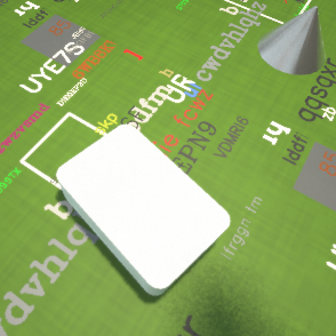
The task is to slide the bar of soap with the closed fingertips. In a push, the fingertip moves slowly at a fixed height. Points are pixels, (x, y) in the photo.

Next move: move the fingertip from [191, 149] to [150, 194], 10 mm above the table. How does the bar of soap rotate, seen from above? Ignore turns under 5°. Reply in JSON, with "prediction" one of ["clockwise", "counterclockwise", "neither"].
{"prediction": "neither"}
